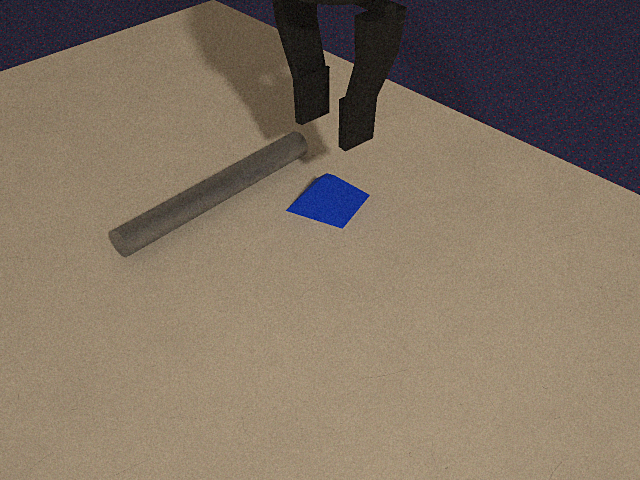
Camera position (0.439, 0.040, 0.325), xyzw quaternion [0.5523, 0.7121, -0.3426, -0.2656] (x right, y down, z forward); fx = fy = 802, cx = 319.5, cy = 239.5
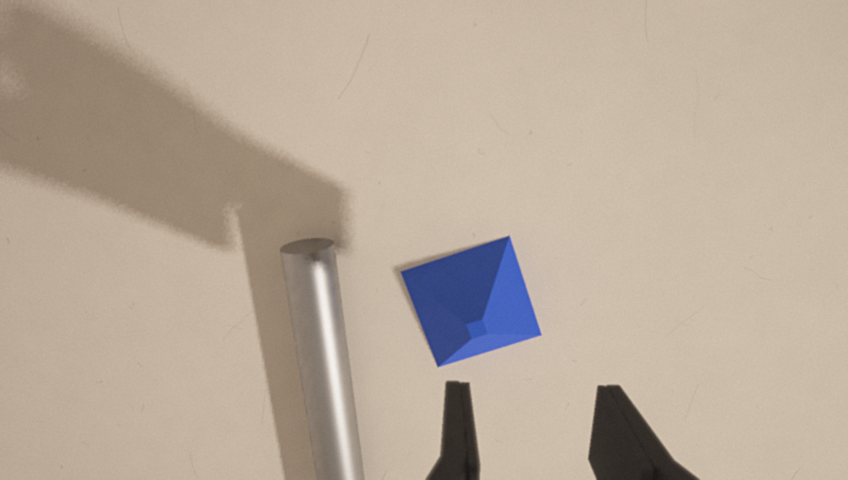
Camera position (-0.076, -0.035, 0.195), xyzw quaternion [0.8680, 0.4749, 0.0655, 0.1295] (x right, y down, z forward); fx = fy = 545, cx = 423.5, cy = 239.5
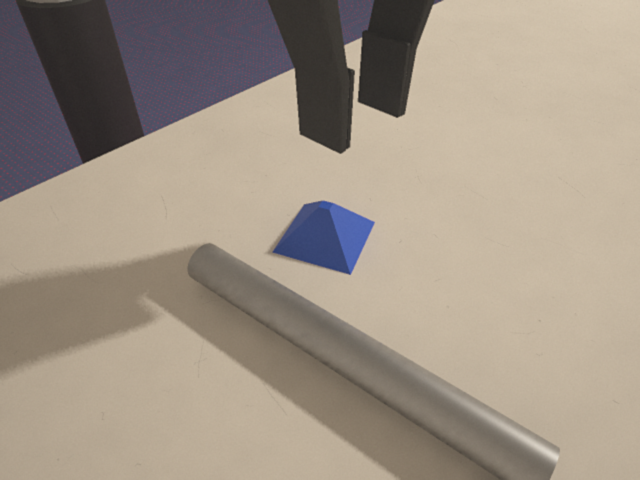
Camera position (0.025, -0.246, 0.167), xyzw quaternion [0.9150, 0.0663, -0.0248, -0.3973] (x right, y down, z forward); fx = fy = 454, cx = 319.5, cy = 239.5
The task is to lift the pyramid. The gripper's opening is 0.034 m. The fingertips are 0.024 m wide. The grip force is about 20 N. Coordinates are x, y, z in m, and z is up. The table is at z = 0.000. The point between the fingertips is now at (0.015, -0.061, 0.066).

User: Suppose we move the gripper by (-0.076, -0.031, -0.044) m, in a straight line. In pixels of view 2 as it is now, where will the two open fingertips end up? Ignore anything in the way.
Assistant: (255, 212) and (359, 215)

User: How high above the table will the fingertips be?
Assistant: 0.021 m

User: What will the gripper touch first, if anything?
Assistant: Nothing

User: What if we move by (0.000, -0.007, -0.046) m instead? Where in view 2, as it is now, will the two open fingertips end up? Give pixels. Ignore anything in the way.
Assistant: (442, 351) and (537, 353)

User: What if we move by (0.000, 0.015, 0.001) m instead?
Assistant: (517, 393) and (643, 397)

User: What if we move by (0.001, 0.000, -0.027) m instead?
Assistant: (463, 371) and (569, 374)

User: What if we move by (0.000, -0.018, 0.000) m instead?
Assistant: (412, 449) and (533, 452)

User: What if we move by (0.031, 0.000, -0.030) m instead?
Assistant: (509, 432) and (609, 435)

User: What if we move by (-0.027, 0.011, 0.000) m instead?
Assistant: (448, 325) and (580, 329)

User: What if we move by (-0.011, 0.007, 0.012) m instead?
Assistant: (470, 402) and (608, 406)
